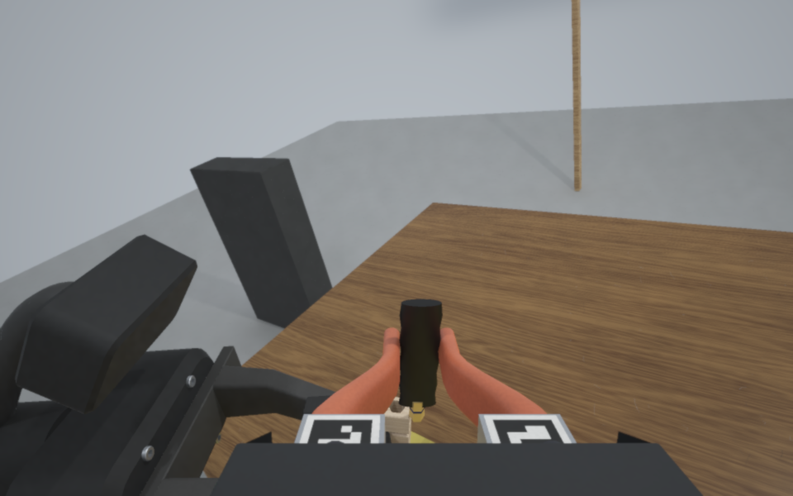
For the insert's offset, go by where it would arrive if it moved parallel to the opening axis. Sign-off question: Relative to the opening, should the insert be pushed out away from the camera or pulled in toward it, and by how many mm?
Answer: Out away from the camera, 4.9 mm

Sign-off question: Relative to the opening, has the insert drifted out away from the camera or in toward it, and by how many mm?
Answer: In toward the camera, 4.9 mm

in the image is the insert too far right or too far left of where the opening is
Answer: too far right

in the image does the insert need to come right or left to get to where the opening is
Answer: left

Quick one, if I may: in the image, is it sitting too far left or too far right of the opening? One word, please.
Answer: right

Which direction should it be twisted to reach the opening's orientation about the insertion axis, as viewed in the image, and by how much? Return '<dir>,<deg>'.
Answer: clockwise,7.8
